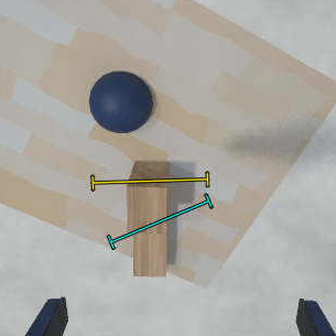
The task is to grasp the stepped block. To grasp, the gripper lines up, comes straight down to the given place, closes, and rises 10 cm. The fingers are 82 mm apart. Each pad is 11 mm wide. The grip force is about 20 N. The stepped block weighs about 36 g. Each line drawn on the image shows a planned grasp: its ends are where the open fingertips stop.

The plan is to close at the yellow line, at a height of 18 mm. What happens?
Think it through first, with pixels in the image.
Open fingertips: (92, 182) and (207, 179)
Way in: clear.
The fingers overlap it by 21 mm from their tips.
Width at the pads: 26 mm
Once gripped, the pads press on it head-on.
Weight: about 36 g
Center of mass: (150, 214), 30 mm horizontally from the middle of where it's gripped
The pads can hold that.
Answer: It's held firmly, and lifts cleanly.
